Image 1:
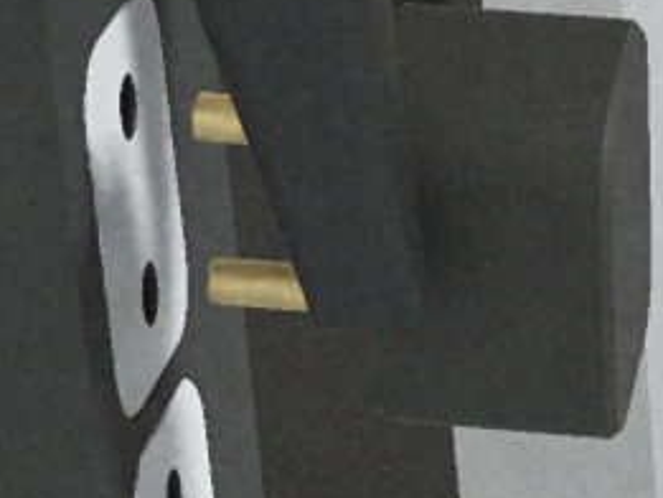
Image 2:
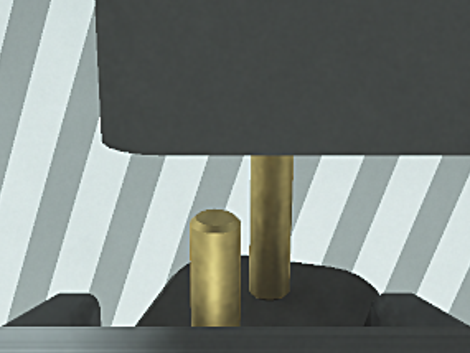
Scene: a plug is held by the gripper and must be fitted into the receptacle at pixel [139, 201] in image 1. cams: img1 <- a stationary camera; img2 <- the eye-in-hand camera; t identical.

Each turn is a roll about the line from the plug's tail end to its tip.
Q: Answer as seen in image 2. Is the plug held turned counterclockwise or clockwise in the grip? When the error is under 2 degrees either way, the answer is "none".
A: Clockwise

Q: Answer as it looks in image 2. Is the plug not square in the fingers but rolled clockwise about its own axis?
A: Yes

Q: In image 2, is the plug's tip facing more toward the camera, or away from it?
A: Toward

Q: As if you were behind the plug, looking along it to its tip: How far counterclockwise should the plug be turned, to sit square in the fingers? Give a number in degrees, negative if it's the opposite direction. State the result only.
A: -17
